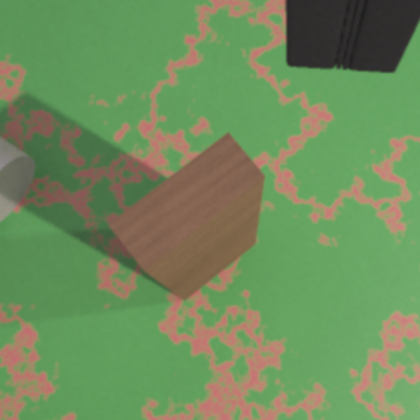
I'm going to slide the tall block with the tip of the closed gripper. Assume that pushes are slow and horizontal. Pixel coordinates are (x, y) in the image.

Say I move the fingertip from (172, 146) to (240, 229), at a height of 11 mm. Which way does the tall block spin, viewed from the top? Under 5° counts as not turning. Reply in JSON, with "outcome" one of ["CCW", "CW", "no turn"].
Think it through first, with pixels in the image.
In the image, it goes mostly down.
The center of mass is at (201, 237). Projected to the push's height, it's at (208, 255).
The push's line passes right of the center of mass.
Pushing down, right of the center of mass, turns it clockwise.
Answer: {"outcome": "CW"}
